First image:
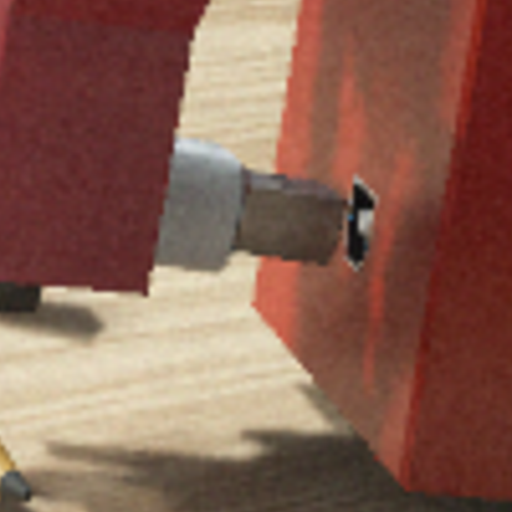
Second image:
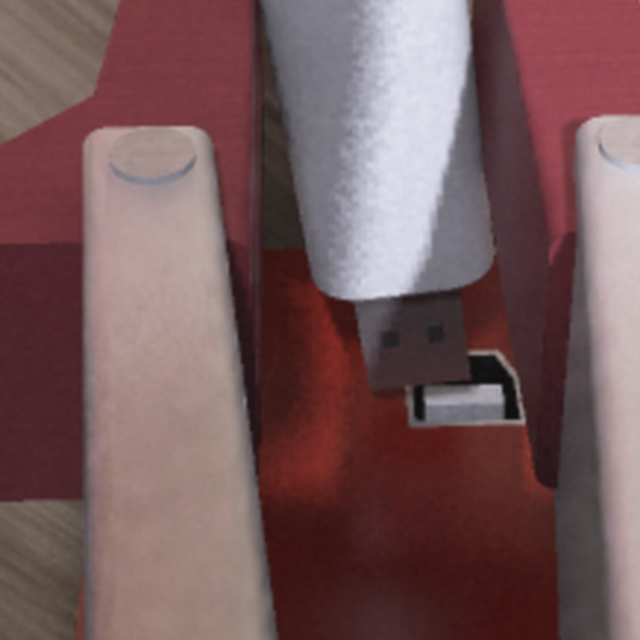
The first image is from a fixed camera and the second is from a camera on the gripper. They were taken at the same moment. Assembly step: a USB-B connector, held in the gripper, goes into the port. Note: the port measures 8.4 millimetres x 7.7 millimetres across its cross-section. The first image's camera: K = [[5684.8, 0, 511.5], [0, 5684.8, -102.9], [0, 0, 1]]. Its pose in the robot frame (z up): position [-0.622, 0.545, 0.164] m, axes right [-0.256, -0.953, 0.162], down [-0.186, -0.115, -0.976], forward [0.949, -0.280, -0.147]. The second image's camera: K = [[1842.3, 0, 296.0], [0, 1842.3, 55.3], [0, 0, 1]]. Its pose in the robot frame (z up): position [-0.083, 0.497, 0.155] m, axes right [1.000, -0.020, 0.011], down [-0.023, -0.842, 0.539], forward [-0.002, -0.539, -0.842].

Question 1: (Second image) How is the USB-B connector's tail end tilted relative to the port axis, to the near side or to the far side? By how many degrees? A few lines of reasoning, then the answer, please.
If it were straight, the USB-B connector would be seen about 48° from end-on
It's seen about 44° from end-on
Its tail end leans 48 - 44 = 4° to the near side, so its tip points to the far side
So: 4° to the near side

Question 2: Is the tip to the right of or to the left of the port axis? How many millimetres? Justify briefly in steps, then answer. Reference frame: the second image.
Tip at (417, 353), port at (463, 387)
Gap along the axis ≈ 4.3 mm
Pushed straight in, it lands at (416, 393)
Its miss has a component of 47.0 px left
Scale that way ≈ 12.31 px/mm
Offset = 47.0 / 12.31 = 3.8 mm
So: 3.8 mm left

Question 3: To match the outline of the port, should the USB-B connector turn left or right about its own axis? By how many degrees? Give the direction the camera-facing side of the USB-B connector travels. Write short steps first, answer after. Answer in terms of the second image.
Across its tip, its midline runs from (367, 359) to (467, 347)
Matched to the port, that would run from (367, 359) to (467, 347)
So it's rolled about 0°
So: 0°

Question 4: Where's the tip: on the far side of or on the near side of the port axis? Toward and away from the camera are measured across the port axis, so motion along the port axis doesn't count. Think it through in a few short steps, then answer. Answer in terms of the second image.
The second image: tip at (417, 353), port at (463, 387)
The first image: tip at (328, 225), port at (359, 225)
Let g be the gap along the axis, d the offset away from the second image's camera, and s the offset to the right in the second image
s ≈ -3.8 mm
In the second image it looks 2.5 mm out along the axis: 0.73 g + 0.68 d + 0.01 s = 2.5
In the first image it looks 0.3 mm across the axis (down is positive): 0.95 d - 0.31 s = 0.3
Solving: g = 4.3 mm, d = -0.9 mm
So: near side

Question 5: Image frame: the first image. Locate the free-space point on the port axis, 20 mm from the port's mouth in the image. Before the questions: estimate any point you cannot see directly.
(170, 206)

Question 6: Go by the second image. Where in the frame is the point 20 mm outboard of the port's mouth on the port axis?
(471, 191)

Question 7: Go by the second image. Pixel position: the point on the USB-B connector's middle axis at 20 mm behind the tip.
(389, 164)

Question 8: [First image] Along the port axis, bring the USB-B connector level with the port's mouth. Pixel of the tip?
(368, 229)

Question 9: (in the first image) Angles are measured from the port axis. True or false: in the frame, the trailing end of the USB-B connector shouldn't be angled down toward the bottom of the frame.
False

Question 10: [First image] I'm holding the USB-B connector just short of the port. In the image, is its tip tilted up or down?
Down
